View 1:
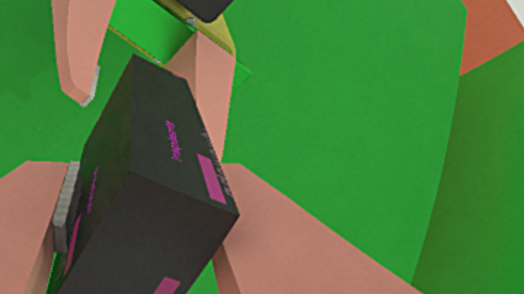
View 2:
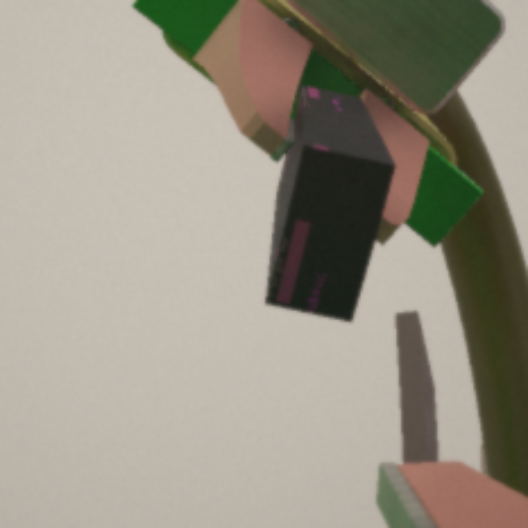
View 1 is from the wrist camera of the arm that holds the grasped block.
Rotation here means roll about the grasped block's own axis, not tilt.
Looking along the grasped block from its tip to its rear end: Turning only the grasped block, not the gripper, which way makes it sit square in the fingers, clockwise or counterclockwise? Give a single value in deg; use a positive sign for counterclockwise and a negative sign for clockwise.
-26
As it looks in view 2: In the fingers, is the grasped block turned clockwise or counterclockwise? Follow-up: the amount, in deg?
26° counterclockwise
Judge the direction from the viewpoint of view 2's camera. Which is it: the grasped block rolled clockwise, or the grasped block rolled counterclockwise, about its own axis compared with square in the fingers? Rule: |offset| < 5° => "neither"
counterclockwise
